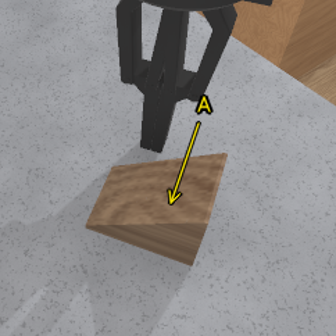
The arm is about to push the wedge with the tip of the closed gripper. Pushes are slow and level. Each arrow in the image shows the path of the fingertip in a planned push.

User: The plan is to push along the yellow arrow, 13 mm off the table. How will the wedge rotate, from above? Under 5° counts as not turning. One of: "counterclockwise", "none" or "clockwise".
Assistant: none
